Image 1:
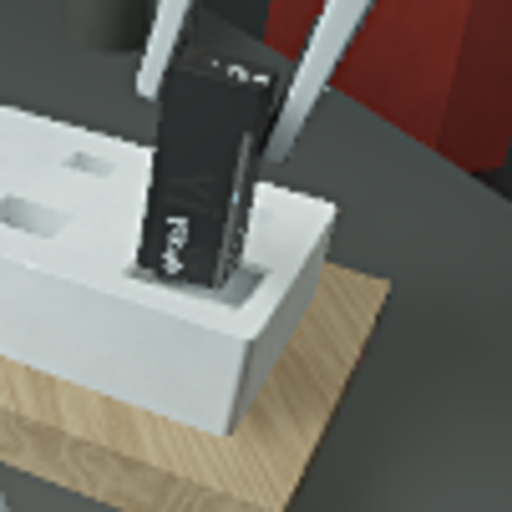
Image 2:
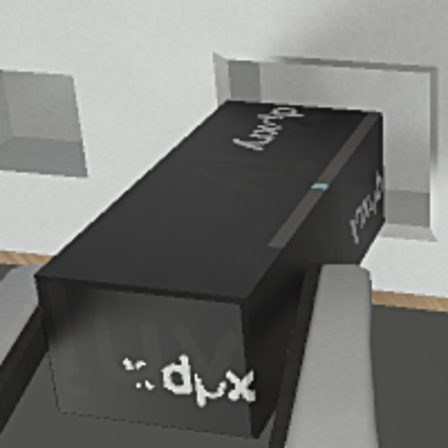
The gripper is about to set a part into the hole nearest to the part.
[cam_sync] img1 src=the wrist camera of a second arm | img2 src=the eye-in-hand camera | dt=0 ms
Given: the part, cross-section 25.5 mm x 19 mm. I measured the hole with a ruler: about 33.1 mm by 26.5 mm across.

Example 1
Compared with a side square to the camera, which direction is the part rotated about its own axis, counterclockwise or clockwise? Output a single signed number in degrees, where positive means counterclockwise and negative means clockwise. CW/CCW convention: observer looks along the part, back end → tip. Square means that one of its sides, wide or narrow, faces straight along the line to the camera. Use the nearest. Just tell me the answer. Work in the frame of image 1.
-14.9

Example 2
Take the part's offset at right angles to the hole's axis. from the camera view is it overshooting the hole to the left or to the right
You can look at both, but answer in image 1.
to the left

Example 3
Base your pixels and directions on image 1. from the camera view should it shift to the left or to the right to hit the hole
to the right

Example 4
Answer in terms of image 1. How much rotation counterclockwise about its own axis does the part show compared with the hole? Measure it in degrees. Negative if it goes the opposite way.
0.0
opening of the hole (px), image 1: (198, 271)
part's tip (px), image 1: (188, 265)
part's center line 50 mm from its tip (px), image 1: (218, 102)
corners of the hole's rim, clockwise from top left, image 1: (161, 236), (265, 270), (237, 310), (127, 273)
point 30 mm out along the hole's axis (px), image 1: (216, 177)
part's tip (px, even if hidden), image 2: (307, 160)
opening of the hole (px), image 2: (327, 148)
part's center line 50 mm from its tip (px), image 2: (182, 315)
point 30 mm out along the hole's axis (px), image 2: (263, 229)
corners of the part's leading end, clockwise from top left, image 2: (231, 102), (379, 113), (382, 217), (240, 204)
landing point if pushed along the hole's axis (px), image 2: (310, 156)
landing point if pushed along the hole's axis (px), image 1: (187, 271)

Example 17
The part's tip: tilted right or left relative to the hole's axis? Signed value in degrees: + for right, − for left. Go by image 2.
0.0

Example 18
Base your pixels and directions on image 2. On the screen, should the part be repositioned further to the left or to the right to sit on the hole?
It should be repositioned further to the right.
